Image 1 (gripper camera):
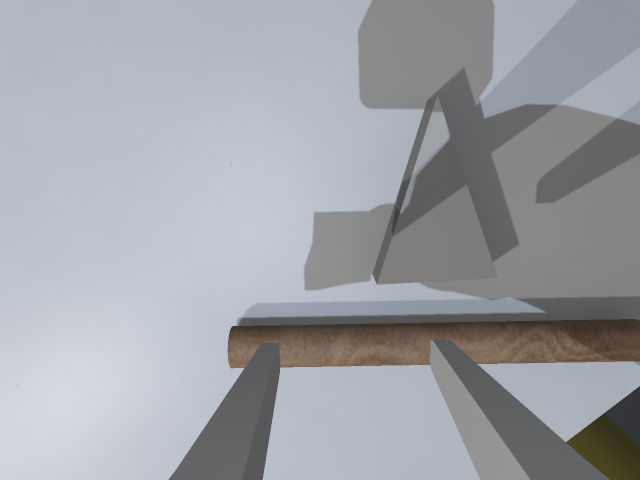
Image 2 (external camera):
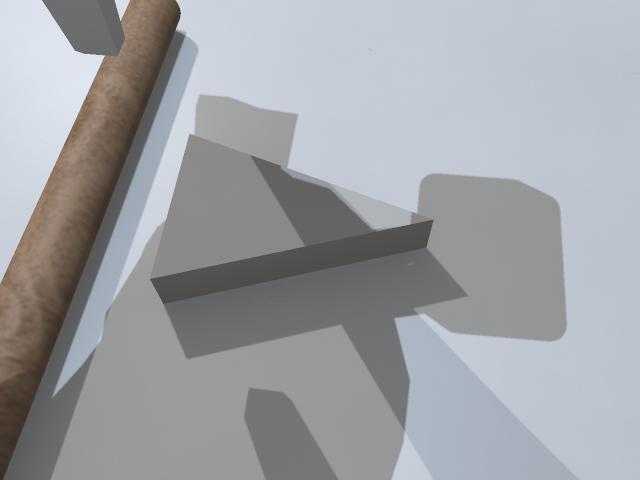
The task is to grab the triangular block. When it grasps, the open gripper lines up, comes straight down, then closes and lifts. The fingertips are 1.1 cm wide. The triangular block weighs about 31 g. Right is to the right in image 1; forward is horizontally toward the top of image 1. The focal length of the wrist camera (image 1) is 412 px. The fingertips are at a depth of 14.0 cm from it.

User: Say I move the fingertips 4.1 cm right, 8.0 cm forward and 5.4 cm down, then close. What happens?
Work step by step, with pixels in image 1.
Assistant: Open fingertips: (383, 121) and (503, 118)
Their height above the table: 0.9 cm
Way in: clear.
The fingers overlap it by 0.7 cm from their tips.
Width at the pads: 0.9 cm
Once gripped, the pads press on it about 20° from head-on.
Weight: about 31 g
Center of mass: (432, 220), 4.3 cm horizontally from the middle of where it's gripped
The pads can hold that.
Answer: It's held firmly, and lifts cleanly.

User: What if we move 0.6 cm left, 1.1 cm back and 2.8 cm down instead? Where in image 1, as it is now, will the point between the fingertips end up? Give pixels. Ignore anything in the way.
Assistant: (333, 345)

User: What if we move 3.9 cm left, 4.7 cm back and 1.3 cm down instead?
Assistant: (250, 448)

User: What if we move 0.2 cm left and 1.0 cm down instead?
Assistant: (348, 340)

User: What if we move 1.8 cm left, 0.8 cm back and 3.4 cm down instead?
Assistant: (305, 333)
